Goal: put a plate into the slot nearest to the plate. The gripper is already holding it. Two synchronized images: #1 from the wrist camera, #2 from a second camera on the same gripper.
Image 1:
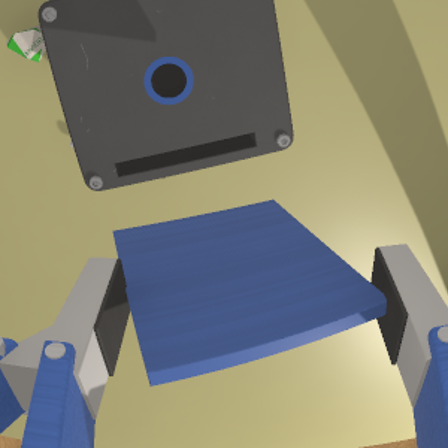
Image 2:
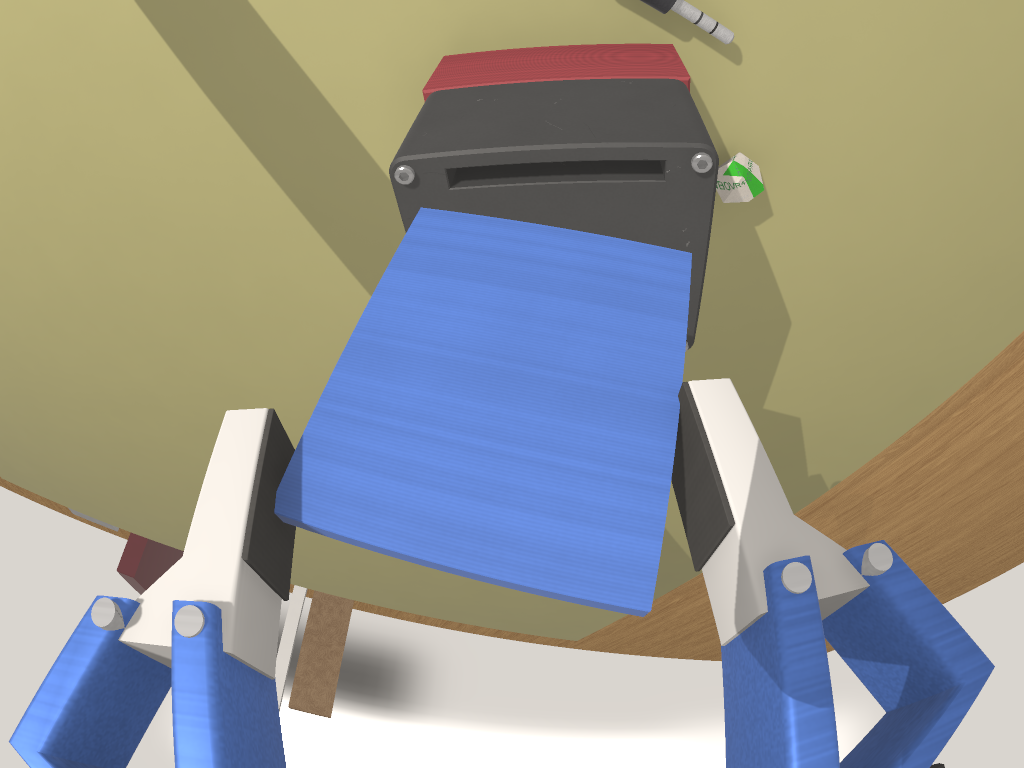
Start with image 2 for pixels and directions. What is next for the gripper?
Tilt the plate's rear end 9° right and 6° towards the camera, pivoting on its leading end. Twist it 7° counterclockwise, as seen from its rear end. Shift the plate 8 mm away from the camera. Then guide it straight in.
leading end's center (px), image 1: (196, 221)
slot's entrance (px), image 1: (185, 155)
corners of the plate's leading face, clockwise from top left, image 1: (112, 230), (273, 199), (273, 210), (114, 241)
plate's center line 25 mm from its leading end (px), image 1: (216, 251)
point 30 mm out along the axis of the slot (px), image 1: (191, 185)
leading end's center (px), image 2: (552, 233)
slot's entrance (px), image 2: (555, 172)
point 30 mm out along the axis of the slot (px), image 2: (551, 231)
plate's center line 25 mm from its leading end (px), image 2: (526, 317)
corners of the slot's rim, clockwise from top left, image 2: (445, 169), (665, 161), (665, 180), (450, 188)
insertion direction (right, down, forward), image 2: [0.09, -0.77, 0.63]
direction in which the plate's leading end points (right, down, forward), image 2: [0.25, -0.81, 0.53]
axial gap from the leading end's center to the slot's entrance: 42 mm
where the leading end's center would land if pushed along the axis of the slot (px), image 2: (557, 147)
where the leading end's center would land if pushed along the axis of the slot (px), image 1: (186, 172)
